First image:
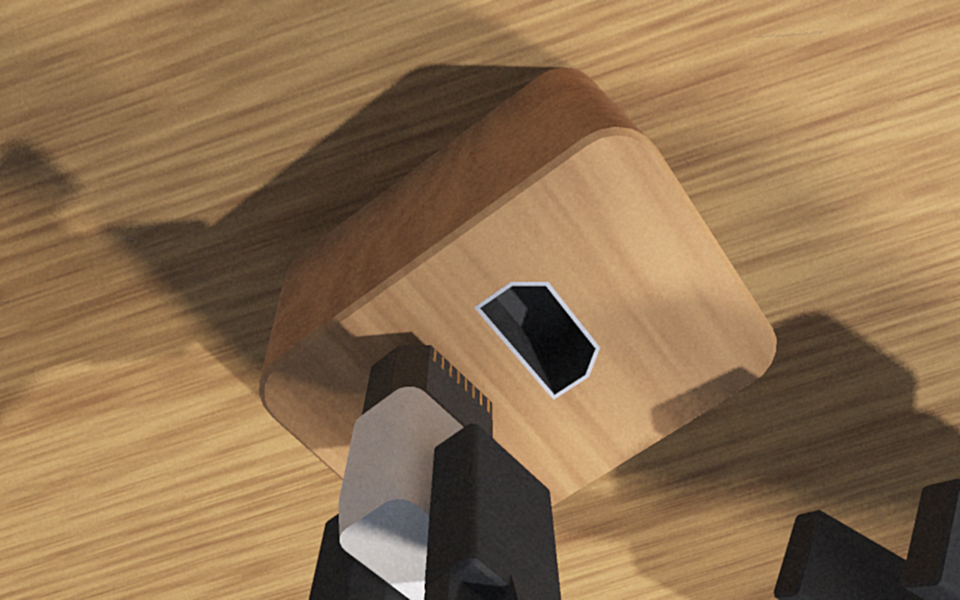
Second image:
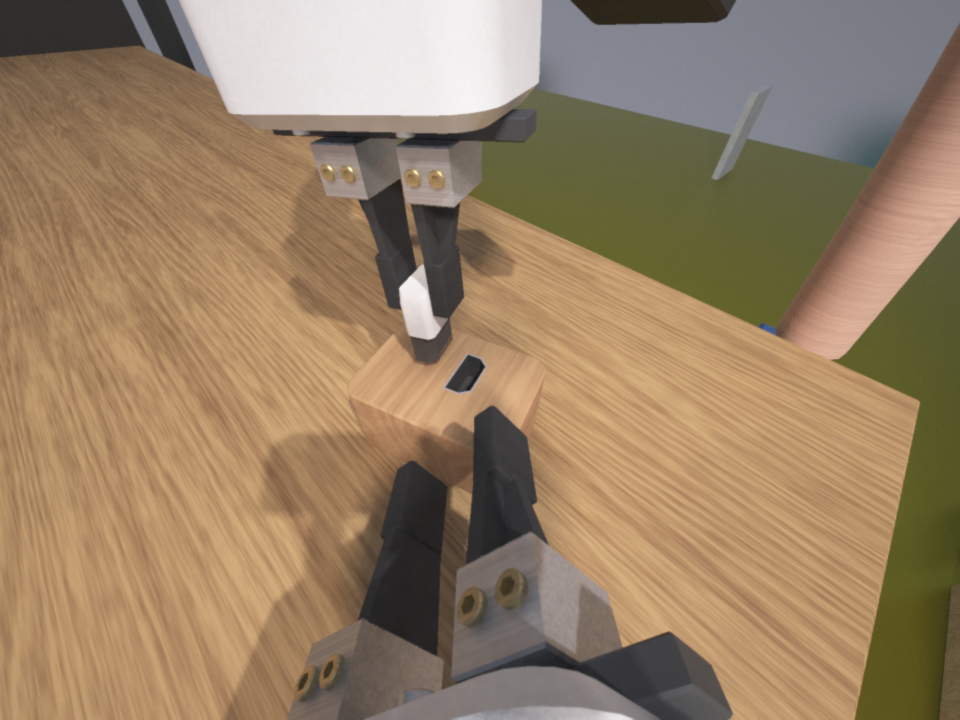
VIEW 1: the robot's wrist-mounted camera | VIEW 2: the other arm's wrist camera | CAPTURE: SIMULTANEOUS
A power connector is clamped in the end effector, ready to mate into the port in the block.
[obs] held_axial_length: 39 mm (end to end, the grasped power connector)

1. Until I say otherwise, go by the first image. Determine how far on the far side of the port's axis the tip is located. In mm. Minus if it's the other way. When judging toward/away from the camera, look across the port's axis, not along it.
3.7
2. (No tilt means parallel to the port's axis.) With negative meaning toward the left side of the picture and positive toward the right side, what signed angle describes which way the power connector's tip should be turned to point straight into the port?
-6°
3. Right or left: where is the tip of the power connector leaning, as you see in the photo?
right
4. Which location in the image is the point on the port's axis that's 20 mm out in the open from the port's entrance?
[566, 401]
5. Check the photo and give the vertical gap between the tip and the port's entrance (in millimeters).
4.3 mm
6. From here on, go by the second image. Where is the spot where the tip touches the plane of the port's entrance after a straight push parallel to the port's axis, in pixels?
[437, 353]
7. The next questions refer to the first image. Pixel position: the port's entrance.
[544, 335]
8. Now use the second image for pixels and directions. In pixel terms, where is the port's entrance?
[467, 374]
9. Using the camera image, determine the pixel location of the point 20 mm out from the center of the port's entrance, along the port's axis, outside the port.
[467, 344]
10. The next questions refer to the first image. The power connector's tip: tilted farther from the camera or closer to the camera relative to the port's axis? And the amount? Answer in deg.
closer, 1°
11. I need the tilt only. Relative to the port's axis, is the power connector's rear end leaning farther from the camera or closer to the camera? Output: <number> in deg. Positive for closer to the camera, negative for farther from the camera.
-1
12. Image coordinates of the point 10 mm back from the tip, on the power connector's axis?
[436, 426]
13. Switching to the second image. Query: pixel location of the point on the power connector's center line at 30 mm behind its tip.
[426, 296]
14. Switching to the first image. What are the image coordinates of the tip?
[439, 389]
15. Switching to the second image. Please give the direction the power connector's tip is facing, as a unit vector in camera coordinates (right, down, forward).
[0.06, 0.73, 0.68]
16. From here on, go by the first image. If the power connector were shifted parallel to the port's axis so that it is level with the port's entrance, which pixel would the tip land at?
[437, 376]
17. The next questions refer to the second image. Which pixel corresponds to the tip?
[436, 347]
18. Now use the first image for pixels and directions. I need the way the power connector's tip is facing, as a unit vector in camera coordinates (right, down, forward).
[0.00, -0.50, 0.86]
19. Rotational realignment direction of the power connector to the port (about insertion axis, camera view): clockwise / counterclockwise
clockwise
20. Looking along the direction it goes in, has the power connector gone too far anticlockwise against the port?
Yes
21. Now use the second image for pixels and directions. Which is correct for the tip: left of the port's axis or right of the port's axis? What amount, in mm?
left, 14.2 mm
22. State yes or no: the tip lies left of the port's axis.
yes
